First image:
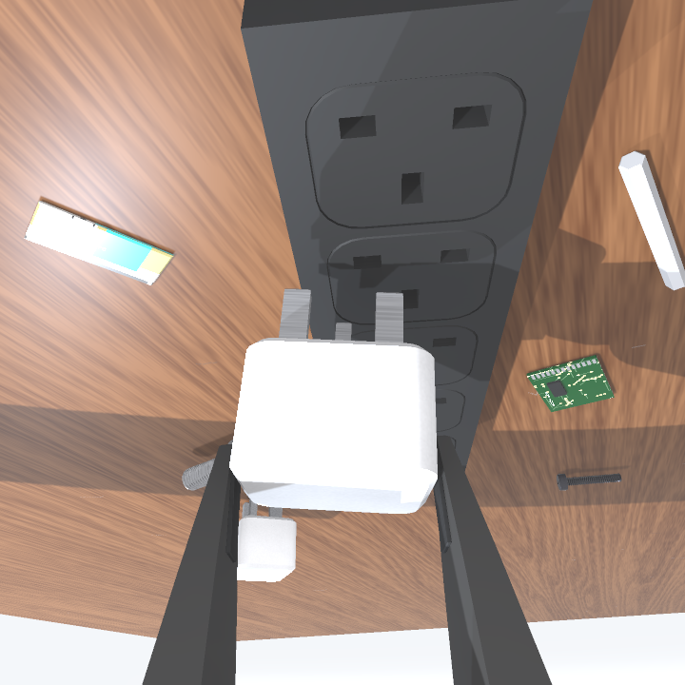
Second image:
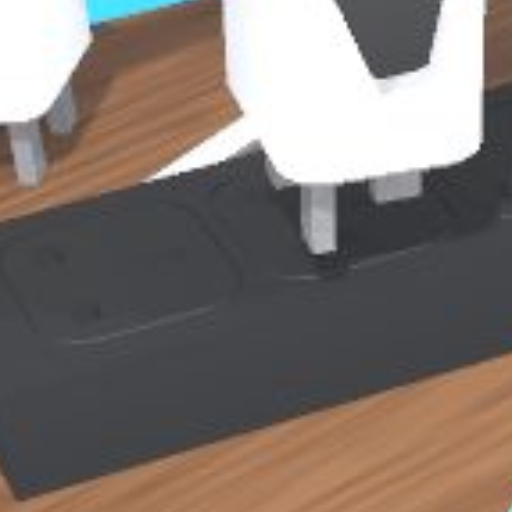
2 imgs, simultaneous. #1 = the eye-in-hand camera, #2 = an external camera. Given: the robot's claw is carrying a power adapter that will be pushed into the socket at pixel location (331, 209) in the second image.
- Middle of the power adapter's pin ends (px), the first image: [343, 314]
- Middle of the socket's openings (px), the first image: [410, 282]
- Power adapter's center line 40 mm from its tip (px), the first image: [335, 468]
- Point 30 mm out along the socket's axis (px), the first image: [421, 381]
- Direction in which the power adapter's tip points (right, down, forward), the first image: [0.06, -0.87, 0.49]
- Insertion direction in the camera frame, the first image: [-0.02, -0.84, 0.55]
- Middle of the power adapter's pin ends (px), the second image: [353, 202]
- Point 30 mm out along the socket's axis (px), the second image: [312, 54]
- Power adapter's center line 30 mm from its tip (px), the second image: [350, 43]
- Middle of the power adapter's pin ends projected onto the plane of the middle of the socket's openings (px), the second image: [359, 255]
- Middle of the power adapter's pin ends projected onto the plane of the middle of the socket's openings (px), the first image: [342, 283]
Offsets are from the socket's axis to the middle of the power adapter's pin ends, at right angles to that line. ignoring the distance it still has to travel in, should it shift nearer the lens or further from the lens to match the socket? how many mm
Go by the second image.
further from the lens, 17.5 mm
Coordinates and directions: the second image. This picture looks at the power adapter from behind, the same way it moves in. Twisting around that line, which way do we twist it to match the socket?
Counterclockwise.
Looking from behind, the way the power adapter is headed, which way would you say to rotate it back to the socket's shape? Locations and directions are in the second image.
Counterclockwise.
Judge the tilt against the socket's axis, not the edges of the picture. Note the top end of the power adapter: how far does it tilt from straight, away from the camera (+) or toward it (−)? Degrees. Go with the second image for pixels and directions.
-3°
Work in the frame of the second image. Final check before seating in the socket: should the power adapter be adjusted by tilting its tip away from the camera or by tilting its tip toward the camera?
It should be adjusted by tilting its tip 3° toward the camera.
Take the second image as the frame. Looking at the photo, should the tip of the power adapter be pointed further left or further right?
It should be pointed further right.
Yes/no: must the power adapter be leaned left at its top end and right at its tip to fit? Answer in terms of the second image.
yes
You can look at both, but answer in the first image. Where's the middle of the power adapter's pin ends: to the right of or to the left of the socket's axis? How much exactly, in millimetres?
Left, 17.9 mm
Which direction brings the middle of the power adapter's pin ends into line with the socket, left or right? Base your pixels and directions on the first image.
Right
